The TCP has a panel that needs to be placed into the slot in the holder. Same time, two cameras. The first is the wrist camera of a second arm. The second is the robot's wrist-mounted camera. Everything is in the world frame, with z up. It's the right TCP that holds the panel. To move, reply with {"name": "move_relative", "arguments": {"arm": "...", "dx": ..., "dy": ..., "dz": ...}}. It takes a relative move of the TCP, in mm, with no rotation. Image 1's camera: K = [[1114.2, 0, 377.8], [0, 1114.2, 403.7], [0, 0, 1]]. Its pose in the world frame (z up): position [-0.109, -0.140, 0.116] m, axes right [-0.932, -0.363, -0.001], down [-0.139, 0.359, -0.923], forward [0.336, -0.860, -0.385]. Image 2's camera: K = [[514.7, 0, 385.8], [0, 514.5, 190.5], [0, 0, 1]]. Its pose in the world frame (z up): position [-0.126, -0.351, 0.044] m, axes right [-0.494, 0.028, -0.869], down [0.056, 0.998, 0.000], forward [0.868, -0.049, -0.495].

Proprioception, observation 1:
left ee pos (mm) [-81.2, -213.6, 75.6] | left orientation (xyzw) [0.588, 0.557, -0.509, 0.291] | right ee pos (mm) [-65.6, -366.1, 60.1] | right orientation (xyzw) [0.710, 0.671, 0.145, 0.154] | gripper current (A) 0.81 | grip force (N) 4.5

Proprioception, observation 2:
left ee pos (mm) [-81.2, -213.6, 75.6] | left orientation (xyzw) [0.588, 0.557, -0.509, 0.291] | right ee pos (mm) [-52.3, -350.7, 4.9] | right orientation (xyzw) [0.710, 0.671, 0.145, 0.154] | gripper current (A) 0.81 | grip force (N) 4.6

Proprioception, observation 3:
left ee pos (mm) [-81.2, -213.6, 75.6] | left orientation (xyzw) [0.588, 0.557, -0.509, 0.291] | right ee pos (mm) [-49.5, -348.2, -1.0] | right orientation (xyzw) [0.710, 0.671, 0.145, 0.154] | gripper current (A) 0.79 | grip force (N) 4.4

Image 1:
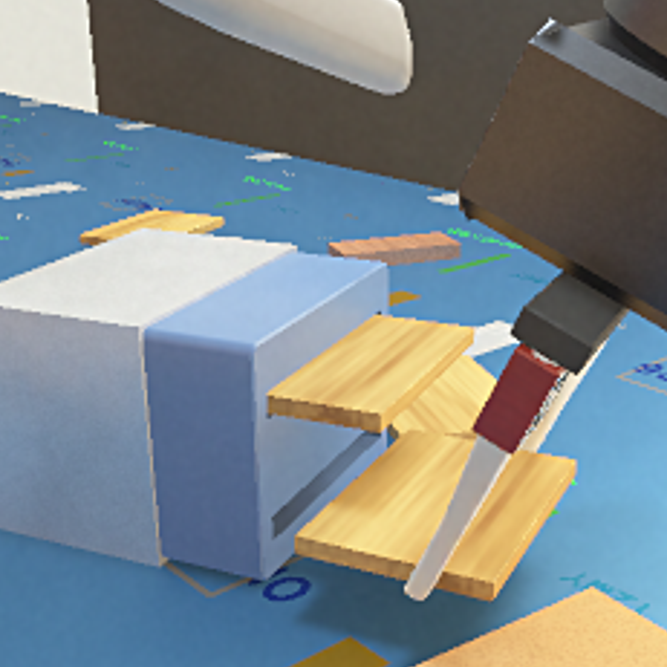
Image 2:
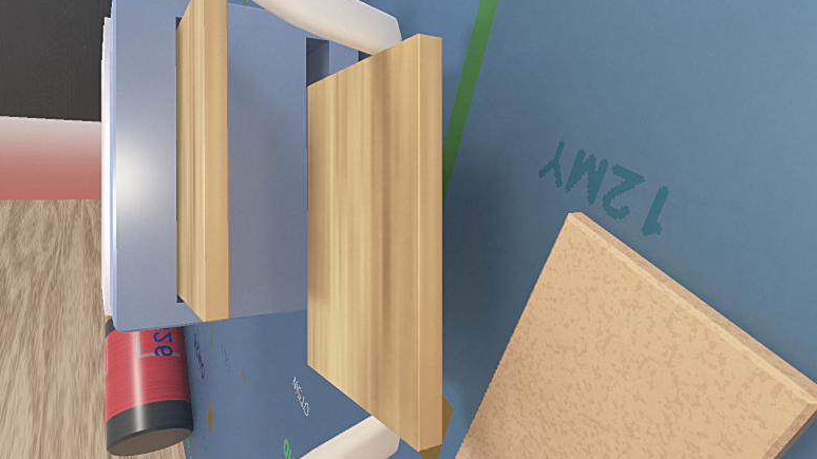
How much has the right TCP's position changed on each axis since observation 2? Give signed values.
[2.8, 2.5, -5.9]

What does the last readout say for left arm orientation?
[0.588, 0.557, -0.509, 0.291]

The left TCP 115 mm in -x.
{"name": "move_relative", "arguments": {"arm": "left", "dx": -115.0, "dy": 0.0, "dz": 0.0}}

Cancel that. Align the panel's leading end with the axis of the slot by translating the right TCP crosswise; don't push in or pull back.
{"name": "move_relative", "arguments": {"arm": "right", "dx": -0.5, "dy": -14.5, "dz": -6.1}}
